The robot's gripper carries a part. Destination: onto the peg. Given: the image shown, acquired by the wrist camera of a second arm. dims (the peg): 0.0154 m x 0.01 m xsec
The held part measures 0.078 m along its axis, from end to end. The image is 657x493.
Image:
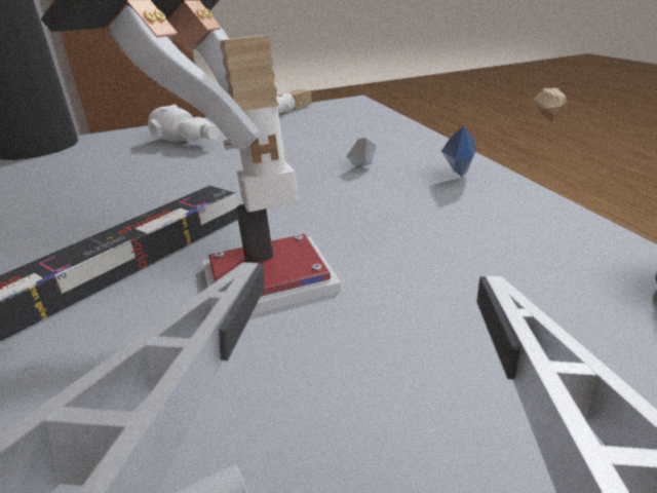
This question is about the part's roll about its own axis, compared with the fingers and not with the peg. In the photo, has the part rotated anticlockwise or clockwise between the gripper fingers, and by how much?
It has rotated 29° anticlockwise between the fingers.

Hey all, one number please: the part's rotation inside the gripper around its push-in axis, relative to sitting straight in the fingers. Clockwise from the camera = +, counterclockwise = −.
-29°

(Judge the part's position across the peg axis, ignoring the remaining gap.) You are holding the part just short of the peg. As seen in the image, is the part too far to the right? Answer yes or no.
Yes

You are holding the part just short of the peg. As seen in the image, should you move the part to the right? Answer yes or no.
No

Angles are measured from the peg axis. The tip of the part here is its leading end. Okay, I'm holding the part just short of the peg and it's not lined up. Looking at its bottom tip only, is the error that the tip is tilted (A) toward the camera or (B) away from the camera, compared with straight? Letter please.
A
